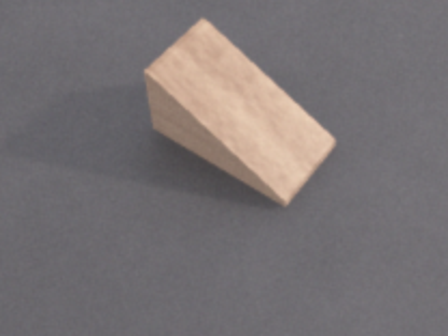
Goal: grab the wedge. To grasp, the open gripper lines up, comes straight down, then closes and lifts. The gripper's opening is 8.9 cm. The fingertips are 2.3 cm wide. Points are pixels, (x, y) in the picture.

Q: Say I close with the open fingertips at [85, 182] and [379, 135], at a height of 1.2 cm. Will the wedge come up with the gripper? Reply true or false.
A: false
